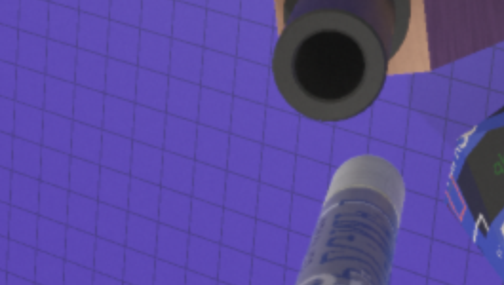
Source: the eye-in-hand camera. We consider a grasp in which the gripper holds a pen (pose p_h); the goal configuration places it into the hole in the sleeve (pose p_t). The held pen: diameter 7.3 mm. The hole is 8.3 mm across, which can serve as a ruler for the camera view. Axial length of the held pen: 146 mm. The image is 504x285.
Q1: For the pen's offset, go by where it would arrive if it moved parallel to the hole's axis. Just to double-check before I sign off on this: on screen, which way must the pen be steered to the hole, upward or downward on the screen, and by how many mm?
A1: Upward, 5.4 mm
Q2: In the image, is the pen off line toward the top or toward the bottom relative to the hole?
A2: Toward the bottom
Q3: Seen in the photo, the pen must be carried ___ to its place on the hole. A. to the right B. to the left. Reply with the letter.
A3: B
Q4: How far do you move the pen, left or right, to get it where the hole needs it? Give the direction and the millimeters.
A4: 6.0 mm left
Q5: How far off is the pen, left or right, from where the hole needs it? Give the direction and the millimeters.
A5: 6.0 mm right
